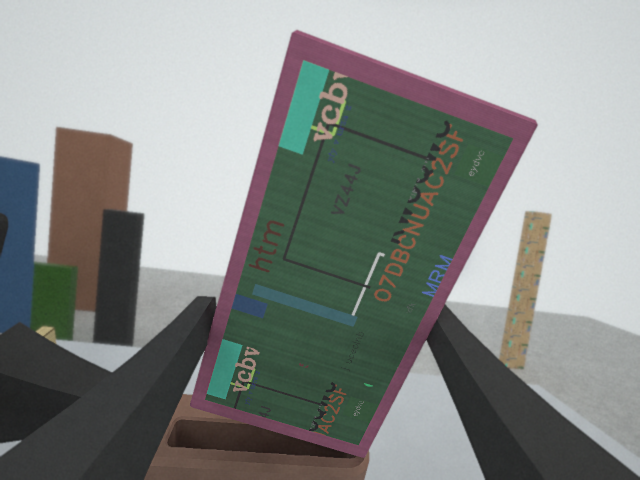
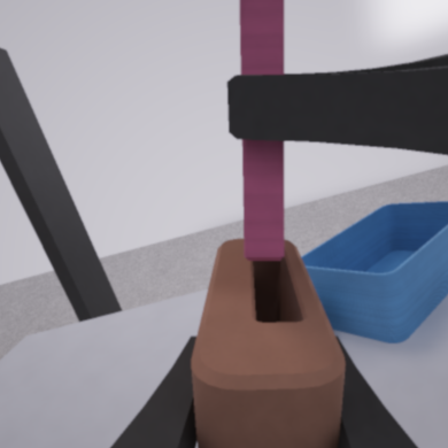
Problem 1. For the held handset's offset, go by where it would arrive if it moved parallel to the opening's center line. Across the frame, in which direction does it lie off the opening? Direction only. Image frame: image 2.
left
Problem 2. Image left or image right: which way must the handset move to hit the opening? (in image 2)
Image right
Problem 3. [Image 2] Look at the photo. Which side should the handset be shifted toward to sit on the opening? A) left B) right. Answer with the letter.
B
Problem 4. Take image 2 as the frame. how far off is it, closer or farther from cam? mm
farther, 4.2 mm
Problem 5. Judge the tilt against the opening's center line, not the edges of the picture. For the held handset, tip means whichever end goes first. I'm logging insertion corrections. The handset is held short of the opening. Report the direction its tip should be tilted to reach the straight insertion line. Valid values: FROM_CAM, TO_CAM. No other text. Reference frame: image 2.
FROM_CAM
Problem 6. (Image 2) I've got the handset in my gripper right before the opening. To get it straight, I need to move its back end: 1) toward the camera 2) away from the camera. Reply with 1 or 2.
1
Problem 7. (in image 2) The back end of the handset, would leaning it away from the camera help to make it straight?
No
